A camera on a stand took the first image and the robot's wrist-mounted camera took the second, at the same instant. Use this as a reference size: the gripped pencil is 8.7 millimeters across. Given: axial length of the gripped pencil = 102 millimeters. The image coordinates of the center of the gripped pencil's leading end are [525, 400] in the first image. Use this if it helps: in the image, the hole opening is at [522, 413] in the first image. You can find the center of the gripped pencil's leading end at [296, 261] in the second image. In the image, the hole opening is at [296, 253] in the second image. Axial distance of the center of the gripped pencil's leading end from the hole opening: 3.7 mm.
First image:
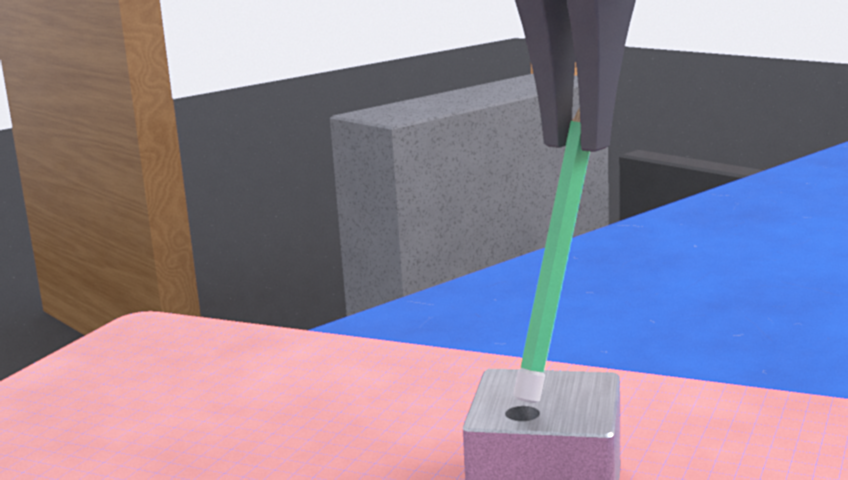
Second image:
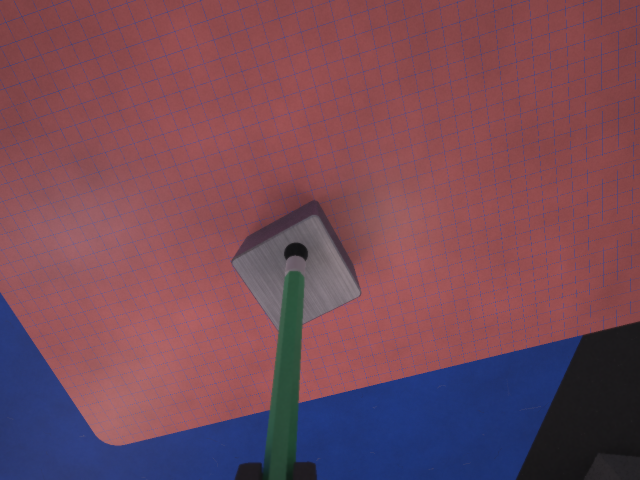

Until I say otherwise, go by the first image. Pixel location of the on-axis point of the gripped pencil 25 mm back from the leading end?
[541, 324]
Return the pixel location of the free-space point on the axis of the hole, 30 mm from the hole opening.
[519, 326]
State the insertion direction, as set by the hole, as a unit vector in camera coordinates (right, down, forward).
[0.06, 0.95, 0.30]
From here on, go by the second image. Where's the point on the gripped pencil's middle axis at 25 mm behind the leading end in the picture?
[292, 304]
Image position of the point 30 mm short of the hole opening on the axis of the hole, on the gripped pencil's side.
[292, 281]
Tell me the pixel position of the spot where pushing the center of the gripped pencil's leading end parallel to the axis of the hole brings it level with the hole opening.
[296, 258]
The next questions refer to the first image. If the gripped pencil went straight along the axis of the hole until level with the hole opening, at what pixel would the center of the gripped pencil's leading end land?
[526, 410]
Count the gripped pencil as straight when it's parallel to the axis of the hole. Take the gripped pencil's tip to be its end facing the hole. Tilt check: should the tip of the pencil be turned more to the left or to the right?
right
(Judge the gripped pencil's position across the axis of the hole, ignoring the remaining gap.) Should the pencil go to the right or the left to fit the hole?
It should go to the left.
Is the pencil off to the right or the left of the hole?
It's off to the right.
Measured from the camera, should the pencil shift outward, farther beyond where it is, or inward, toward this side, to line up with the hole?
Inward
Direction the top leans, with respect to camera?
Away from the camera.
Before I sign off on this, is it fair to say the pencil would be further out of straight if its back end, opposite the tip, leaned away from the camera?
Yes
